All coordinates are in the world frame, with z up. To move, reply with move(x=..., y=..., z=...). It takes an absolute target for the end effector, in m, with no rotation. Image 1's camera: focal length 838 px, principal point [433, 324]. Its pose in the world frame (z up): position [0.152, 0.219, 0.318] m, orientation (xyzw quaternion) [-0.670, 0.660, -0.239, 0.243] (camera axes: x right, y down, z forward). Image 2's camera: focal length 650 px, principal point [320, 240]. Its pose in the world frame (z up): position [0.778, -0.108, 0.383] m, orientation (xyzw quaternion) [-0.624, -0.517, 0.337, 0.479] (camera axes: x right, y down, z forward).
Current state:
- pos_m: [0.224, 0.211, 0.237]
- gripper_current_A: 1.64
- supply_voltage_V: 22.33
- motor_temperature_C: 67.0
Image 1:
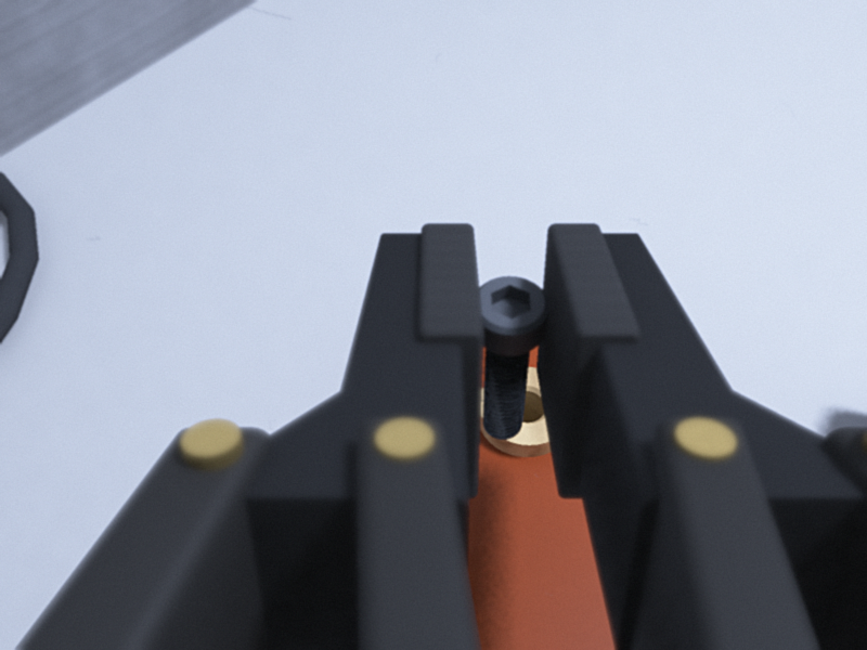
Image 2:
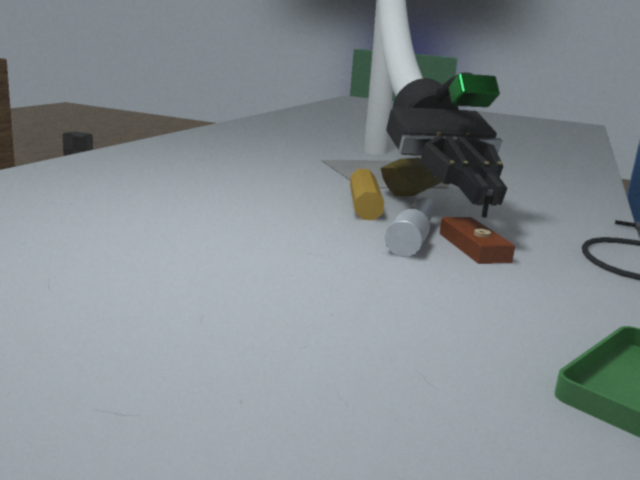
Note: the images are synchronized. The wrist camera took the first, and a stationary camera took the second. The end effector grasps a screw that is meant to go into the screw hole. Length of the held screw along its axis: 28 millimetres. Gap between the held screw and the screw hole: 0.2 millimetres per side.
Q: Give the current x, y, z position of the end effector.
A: [0.224, 0.211, 0.237]
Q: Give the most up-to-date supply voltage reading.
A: 22.33 V
